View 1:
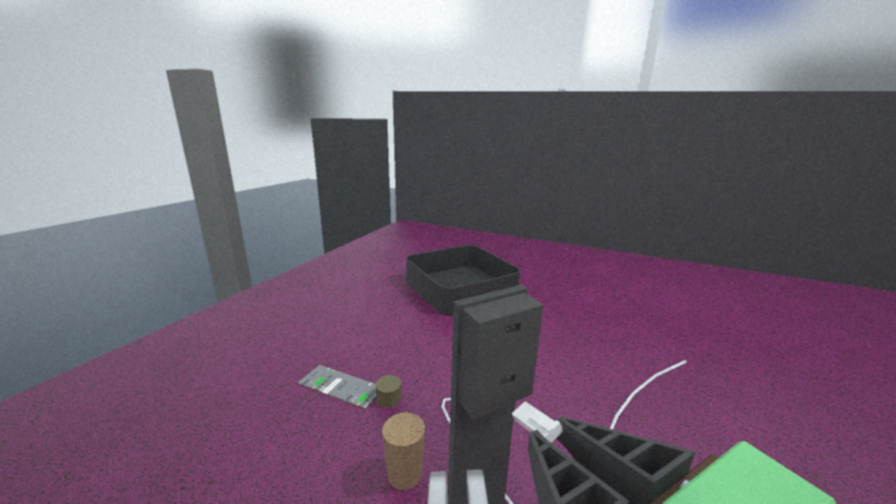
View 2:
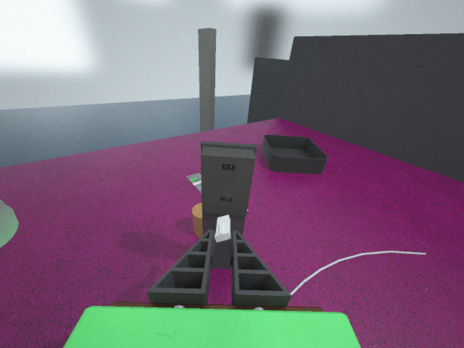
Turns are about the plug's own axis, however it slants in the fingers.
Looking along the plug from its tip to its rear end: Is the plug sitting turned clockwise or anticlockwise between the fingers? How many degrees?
20° clockwise

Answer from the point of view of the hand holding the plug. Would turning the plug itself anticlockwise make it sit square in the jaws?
no

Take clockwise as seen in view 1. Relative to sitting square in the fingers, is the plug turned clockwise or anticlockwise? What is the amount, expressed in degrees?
20° anticlockwise

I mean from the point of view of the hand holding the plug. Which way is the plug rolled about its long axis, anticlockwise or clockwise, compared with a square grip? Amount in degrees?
20° anticlockwise

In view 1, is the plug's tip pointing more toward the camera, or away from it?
away
